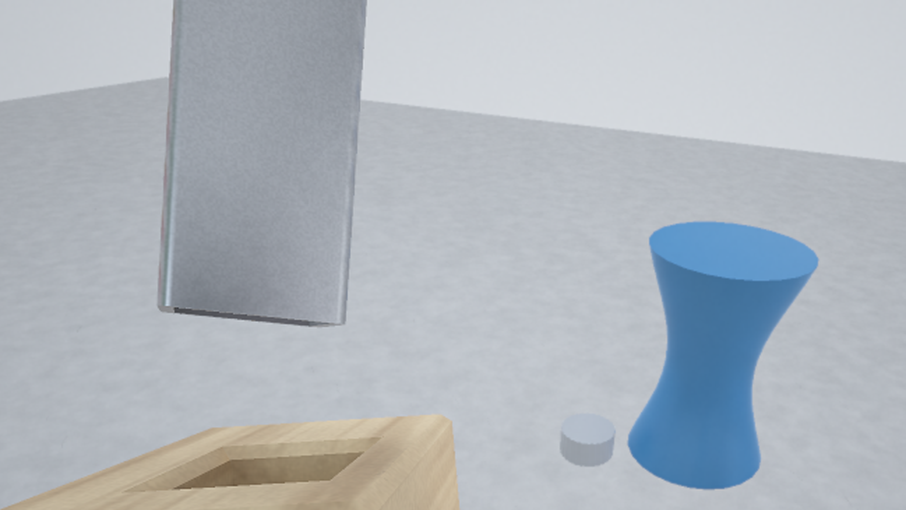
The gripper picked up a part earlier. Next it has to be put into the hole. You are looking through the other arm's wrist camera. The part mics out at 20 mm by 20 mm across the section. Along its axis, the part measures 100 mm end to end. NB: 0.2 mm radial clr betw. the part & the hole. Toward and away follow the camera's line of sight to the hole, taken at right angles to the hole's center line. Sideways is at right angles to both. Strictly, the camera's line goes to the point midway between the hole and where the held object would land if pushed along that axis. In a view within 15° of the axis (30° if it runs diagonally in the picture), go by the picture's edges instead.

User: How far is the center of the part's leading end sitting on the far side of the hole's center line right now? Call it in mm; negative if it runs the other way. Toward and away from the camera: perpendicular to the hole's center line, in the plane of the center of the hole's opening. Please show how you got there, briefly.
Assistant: Leading end at (250, 318), hole at (268, 461)
Gap along the axis ≈ 18.6 mm
Pushed straight in, it lands at (268, 461)
Its miss has a component of 0.0 px to the far side
Scale that way ≈ 1.51 px/mm
Offset = 0.0 / 1.51 = 0.0 mm
Answer: 0.0
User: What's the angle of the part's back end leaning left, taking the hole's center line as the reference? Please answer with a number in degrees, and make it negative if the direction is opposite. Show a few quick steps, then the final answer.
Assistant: Leading end at (250, 318)
30 mm back along its center line: (264, 76)
If it were straight, that would be at (217, 65)
The difference has a component of 46.8 px right
At about 8.99 px/mm, that's 46.8 / 8.99 = 5.2 mm
Its back end leans asin(5.2 / 30) = 10° that way, so its leading end points left
Answer: -10
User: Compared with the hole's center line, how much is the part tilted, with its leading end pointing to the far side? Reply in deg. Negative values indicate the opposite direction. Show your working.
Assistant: If it were straight, the part would be seen about 90° from end-on
It's seen about 92° from end-on
Its back end leans 92 - 90 = 2° to the far side, so its leading end points to the near side
Answer: -2
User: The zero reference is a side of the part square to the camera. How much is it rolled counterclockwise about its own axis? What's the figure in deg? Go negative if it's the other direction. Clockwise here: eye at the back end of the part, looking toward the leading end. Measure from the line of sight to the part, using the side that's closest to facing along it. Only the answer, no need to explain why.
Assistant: 5
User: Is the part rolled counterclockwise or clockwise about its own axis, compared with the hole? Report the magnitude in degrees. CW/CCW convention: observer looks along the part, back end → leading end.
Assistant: 29° counterclockwise
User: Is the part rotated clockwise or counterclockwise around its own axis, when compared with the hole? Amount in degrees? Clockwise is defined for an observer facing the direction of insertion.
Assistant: 29° counterclockwise
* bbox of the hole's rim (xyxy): [144, 440, 368, 487]
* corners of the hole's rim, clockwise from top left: (144, 487), (228, 448), (368, 440), (320, 477)
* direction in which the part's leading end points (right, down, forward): [-0.08, 1.00, 0.04]
